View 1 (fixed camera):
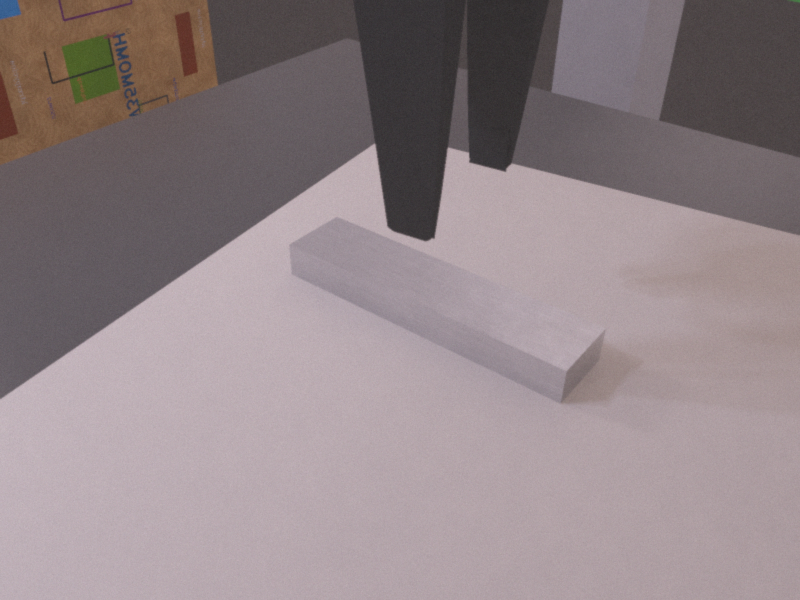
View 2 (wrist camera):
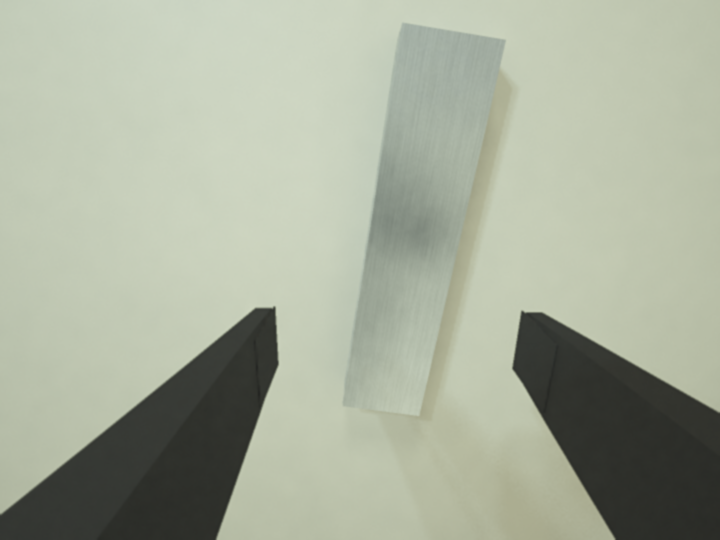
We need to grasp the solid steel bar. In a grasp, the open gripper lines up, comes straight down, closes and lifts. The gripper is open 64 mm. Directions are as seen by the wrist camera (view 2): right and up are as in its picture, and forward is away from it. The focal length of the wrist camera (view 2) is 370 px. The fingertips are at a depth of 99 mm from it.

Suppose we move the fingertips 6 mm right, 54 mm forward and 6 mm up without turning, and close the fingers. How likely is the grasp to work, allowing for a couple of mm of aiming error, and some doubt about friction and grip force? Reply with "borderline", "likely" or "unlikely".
borderline

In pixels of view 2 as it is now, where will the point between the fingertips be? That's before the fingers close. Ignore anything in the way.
(398, 298)

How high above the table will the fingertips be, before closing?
16 mm

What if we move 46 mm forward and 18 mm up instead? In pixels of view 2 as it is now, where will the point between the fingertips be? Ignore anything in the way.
(385, 271)

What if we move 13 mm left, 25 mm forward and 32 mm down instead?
(349, 420)

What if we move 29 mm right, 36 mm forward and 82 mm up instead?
(465, 94)

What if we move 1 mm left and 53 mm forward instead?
(380, 314)

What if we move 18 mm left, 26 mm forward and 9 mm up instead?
(336, 296)

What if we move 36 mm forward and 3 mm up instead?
(386, 313)

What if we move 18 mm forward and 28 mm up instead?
(391, 238)
